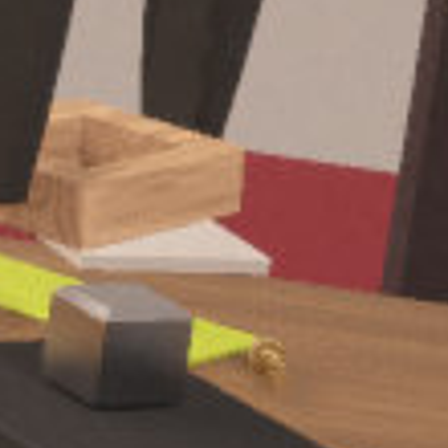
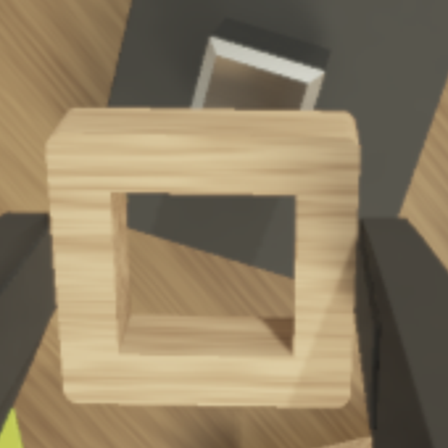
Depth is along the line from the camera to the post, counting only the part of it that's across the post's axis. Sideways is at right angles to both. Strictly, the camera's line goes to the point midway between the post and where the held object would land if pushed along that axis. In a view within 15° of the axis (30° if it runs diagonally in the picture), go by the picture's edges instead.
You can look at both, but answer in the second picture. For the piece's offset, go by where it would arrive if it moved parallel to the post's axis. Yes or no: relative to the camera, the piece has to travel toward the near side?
Yes
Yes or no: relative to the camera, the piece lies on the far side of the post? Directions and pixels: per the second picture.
Yes
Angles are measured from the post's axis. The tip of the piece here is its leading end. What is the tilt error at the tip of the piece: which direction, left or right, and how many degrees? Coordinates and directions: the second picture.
Left, 5°
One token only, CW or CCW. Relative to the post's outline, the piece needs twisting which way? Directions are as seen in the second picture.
CW
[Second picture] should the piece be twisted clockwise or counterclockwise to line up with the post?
clockwise
